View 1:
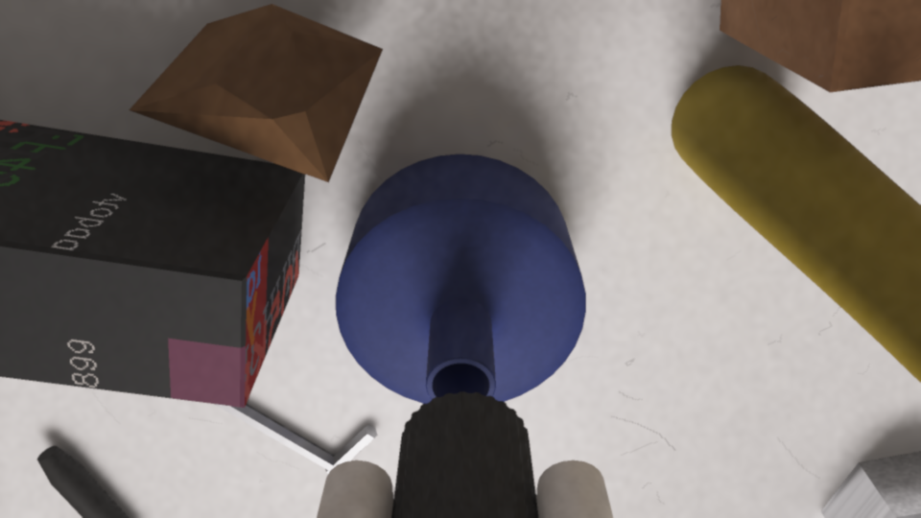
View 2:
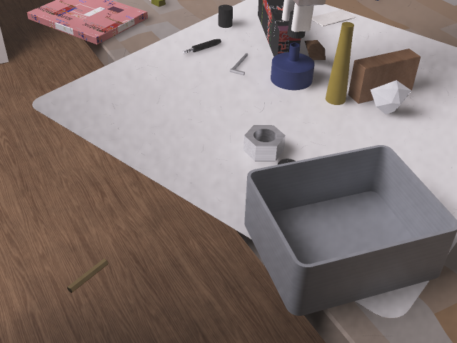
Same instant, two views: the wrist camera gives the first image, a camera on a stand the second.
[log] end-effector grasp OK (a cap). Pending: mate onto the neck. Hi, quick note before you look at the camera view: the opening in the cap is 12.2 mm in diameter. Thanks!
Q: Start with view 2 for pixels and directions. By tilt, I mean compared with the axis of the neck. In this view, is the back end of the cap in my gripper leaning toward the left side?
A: No
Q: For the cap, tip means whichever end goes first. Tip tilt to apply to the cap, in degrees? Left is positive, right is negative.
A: -2°
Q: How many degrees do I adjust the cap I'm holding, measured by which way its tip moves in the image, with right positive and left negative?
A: 2°
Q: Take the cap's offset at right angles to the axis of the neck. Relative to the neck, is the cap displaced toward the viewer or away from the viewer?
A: Toward the viewer
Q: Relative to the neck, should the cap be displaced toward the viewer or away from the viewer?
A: Away from the viewer
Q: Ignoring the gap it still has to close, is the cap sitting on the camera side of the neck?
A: Yes
